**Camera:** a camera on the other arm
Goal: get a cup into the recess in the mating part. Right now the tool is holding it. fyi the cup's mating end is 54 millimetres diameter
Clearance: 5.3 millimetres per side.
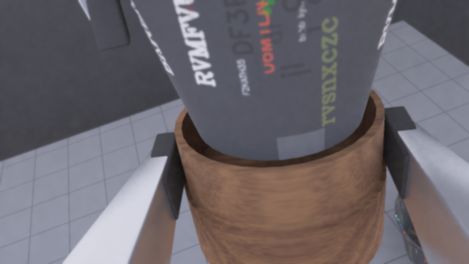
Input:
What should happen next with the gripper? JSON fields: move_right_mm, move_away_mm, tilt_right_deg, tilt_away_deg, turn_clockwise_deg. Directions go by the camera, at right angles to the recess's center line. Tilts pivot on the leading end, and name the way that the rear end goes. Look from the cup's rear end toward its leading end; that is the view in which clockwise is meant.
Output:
{"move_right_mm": -0.8, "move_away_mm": 2.6, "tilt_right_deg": 0, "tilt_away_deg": 0, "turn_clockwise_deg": 0}
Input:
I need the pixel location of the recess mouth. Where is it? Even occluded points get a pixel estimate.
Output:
(275, 110)
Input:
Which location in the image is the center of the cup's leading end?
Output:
(278, 113)
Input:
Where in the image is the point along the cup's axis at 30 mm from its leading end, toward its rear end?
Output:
(268, 24)
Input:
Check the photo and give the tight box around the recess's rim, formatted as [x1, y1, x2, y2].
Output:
[181, 71, 375, 167]
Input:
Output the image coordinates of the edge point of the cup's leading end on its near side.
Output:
(283, 159)
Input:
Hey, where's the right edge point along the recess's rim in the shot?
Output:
(373, 99)
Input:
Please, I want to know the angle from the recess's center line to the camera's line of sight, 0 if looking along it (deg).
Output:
62°
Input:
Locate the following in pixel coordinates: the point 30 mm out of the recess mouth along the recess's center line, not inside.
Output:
(265, 22)
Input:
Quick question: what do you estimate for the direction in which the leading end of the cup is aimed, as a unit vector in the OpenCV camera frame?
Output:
[0.15, 0.85, 0.51]
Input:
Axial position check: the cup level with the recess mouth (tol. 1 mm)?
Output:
Yes
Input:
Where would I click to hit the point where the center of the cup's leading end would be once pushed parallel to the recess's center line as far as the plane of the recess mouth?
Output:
(278, 113)
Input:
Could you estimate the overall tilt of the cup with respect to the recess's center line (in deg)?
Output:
0°
